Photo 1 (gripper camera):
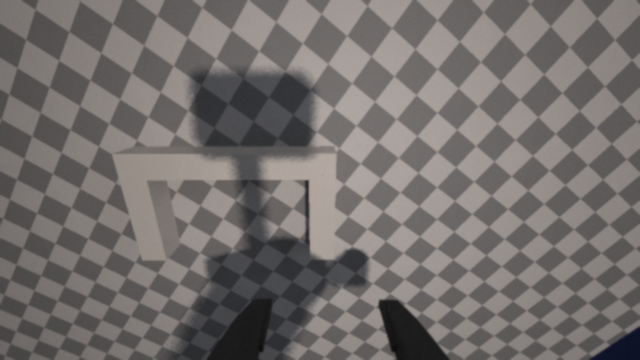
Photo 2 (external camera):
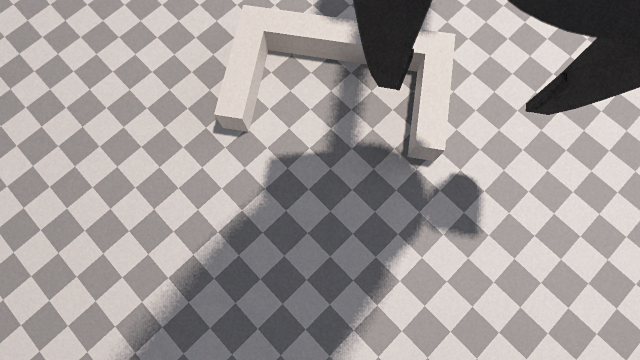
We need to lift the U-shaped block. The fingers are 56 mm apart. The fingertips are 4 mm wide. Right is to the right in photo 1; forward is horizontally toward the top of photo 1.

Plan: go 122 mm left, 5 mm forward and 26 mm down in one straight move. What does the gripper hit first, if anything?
Nothing
